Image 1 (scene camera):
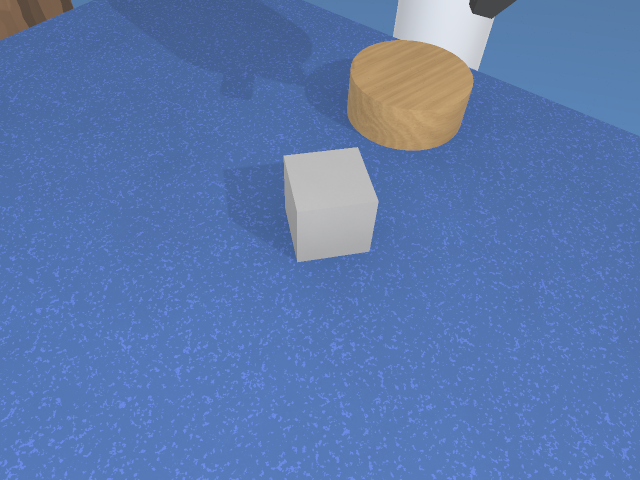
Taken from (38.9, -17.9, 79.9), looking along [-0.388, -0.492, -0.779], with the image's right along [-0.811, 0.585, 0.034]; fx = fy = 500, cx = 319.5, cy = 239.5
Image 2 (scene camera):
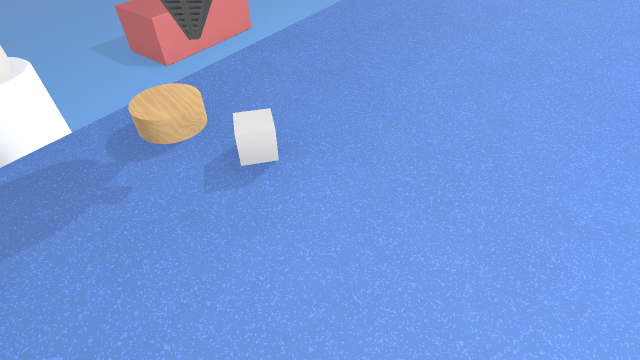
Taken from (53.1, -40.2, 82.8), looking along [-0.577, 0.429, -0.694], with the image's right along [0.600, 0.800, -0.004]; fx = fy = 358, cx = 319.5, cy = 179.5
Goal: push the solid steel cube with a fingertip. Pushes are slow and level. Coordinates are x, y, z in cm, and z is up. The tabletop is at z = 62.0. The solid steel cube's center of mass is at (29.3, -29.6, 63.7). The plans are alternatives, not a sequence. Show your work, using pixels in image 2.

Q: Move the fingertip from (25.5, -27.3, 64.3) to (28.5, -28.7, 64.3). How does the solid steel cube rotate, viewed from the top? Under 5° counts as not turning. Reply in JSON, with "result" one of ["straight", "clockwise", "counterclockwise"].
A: Center of mass: (255, 136)
Path: (255, 102) to (259, 122)
Looking along the push, its line passes 0.5 cm left of the center of mass.
Pushing on the left turns it clockwise.
Answer: {"result": "clockwise"}

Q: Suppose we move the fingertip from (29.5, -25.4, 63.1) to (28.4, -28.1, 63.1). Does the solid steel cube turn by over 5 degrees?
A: Center of mass: (255, 136)
Path: (296, 126) to (265, 130)
Looking along the push, its line passes 1.5 cm right of the center of mass.
Pushing on the right turns it counterclockwise.
Answer: Yes.

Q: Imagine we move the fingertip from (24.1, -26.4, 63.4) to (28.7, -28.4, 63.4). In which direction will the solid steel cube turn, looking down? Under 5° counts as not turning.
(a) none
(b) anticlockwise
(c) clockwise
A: Center of mass: (255, 136)
Path: (258, 102) to (263, 131)
Looking along the push, its line passes 0.8 cm left of the center of mass.
Pushing on the left turns it clockwise.
Answer: c

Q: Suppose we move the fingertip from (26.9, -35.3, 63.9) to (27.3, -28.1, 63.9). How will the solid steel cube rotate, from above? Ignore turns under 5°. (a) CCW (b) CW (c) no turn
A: Center of mass: (255, 136)
Path: (182, 144) to (259, 117)
Looking along the push, its line passes 2.1 cm left of the center of mass.
Pushing on the left turns it clockwise.
Answer: b
